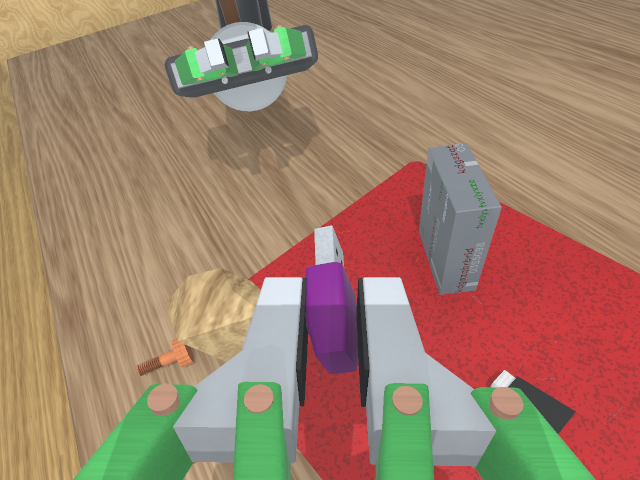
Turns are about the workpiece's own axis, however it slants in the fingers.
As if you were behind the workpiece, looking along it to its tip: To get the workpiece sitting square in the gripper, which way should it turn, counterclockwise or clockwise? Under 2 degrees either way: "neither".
Clockwise
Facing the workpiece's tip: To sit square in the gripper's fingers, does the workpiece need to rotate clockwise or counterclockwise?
Counterclockwise
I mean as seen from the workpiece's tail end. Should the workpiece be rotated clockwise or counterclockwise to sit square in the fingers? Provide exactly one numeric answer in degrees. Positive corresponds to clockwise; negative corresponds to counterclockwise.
14
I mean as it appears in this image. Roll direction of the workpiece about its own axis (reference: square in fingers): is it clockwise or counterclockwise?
Counterclockwise
